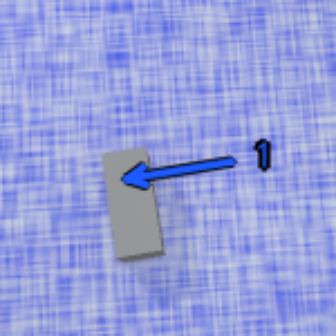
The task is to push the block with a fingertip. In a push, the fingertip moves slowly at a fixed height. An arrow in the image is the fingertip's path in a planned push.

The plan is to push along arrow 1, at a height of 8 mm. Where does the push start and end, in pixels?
From (231, 161) to (127, 178)

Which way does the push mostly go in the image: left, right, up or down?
left

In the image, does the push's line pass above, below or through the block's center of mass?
Above it

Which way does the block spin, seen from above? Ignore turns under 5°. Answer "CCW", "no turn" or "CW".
CCW
